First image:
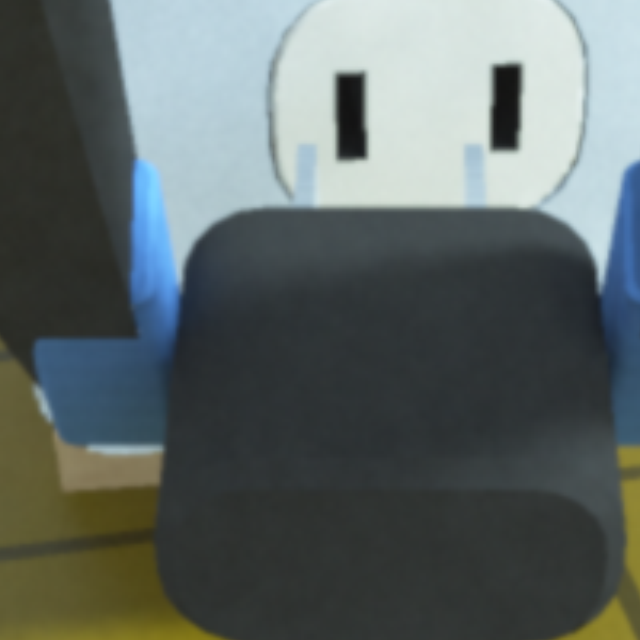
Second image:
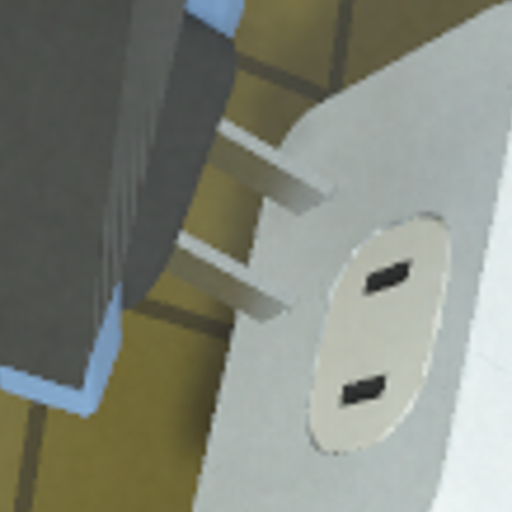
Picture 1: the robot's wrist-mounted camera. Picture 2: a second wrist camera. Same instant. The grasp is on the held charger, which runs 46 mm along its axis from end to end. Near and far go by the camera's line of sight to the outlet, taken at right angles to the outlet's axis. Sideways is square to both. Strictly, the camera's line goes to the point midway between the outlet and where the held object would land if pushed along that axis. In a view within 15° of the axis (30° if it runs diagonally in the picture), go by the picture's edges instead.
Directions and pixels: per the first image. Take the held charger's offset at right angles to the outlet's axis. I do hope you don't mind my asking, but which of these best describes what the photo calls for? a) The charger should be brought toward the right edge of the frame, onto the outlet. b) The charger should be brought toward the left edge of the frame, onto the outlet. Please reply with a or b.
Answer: a

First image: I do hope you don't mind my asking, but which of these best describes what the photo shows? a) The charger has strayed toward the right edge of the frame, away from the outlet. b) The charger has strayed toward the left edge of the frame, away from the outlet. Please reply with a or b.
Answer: b

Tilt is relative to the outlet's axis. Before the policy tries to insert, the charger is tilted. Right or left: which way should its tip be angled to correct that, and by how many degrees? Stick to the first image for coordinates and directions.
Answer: Left, 7 degrees

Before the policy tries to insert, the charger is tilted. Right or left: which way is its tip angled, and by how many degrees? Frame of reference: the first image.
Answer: Right, 7 degrees

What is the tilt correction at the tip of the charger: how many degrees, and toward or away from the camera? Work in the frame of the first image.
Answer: 2° away from the camera

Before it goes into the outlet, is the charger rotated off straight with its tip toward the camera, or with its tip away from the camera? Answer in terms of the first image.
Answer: It's rotated with its tip toward the camera.
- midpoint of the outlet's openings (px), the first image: x=428, y=112
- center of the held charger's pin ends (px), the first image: x=390, y=178
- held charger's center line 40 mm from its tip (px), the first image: x=390, y=513
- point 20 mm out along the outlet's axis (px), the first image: x=463, y=233
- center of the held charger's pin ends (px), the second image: x=301, y=256
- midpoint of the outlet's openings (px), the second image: x=374, y=334
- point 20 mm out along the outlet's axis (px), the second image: x=217, y=262
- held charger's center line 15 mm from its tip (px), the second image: x=177, y=186
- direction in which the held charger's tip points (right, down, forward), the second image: [0.85, 0.38, 0.36]
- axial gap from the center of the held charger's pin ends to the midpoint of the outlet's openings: 11 mm
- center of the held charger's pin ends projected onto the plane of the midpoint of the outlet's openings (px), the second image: x=383, y=295
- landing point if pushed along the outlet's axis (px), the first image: x=375, y=115
